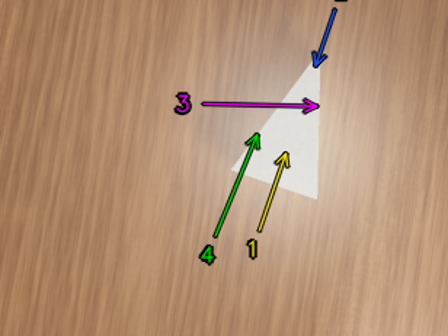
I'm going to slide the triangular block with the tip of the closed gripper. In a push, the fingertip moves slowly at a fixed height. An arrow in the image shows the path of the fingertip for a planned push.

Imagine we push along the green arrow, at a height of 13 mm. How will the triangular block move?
It slides, and turns clockwise by about 20° (seen from above).
